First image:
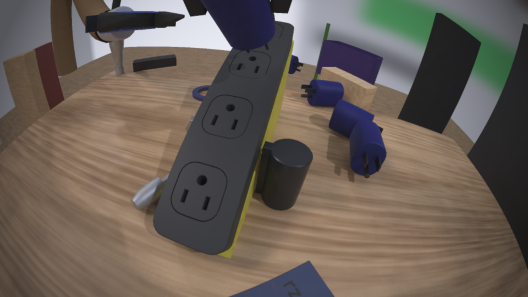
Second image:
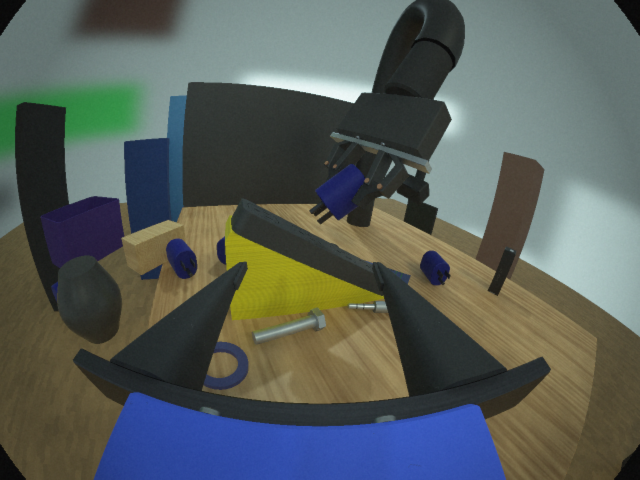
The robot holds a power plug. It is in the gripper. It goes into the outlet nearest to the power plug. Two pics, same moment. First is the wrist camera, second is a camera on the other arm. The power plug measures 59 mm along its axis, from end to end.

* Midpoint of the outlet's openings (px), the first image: [250, 63]
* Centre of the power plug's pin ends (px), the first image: [257, 42]
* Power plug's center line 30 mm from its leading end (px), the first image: [244, 11]
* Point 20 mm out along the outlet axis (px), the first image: [249, 41]
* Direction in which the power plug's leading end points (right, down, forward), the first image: [0.23, 0.17, 0.96]
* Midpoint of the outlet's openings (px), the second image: [306, 235]
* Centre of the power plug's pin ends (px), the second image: [313, 215]
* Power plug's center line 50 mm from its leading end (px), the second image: [355, 184]
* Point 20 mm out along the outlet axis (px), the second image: [317, 217]
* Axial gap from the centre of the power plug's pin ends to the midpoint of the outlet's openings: 19.0 mm
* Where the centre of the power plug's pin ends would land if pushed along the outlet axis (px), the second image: [303, 232]
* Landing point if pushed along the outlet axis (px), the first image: [257, 62]

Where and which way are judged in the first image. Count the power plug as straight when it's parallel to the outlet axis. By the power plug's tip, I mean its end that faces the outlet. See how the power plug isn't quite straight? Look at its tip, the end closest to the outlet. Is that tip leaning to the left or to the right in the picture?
Right

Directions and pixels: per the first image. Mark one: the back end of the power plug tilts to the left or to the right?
left

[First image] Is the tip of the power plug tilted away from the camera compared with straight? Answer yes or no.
yes

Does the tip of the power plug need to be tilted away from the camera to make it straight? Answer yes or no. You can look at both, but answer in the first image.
no

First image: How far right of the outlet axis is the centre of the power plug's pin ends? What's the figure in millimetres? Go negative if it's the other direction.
5.5

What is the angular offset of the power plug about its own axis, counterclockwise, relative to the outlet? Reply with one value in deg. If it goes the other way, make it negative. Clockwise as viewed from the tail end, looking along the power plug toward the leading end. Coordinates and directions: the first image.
15.0

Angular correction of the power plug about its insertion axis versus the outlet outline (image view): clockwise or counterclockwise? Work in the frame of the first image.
clockwise
